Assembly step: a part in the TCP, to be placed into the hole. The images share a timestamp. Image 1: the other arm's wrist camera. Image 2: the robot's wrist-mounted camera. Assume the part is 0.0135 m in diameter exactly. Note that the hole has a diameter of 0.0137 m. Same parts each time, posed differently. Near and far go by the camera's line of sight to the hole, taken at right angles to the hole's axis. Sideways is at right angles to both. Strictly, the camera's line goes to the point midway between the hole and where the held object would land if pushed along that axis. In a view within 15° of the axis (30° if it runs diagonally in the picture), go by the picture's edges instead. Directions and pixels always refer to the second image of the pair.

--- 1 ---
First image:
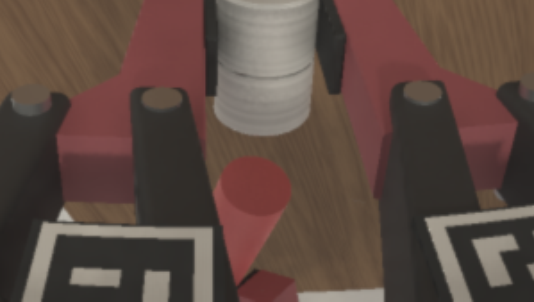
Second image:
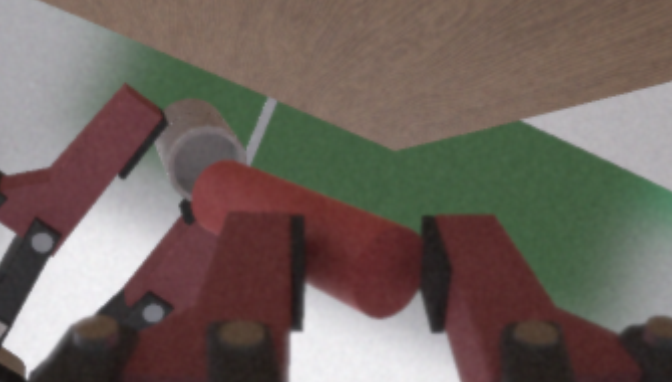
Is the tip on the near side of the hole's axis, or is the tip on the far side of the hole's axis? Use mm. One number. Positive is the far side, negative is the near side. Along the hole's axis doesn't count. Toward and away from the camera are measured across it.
0.0

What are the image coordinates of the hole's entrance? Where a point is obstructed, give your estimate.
[207, 166]

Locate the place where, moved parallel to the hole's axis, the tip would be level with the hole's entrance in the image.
[207, 165]

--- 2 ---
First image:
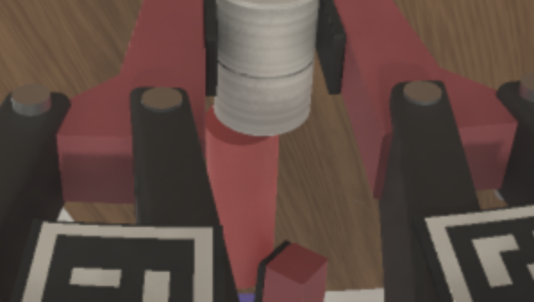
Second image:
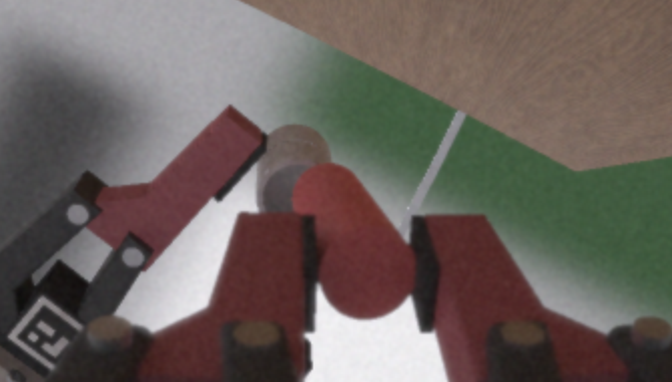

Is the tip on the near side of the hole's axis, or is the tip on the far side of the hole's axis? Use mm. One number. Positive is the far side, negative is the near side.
-1.3

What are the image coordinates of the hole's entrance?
[297, 197]

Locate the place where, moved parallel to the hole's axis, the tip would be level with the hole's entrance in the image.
[326, 187]
